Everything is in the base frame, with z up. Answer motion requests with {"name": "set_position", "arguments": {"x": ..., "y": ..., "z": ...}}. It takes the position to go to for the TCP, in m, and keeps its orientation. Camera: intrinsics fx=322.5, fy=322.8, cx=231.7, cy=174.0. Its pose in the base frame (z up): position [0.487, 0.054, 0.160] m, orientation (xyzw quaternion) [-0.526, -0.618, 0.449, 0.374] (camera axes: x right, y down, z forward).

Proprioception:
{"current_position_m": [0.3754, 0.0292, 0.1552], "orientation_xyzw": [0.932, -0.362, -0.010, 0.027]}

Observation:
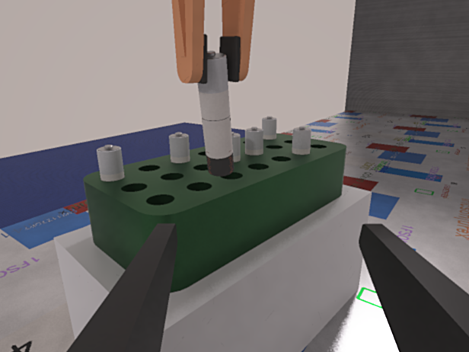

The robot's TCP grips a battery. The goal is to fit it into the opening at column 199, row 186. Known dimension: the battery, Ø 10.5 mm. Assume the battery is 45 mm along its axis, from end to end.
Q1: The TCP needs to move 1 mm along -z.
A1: {"name": "set_position", "arguments": {"x": 0.3754, "y": 0.0292, "z": 0.1542}}

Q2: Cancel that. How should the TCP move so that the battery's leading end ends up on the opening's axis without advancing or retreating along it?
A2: {"name": "set_position", "arguments": {"x": 0.3701, "y": 0.0183, "z": 0.1552}}
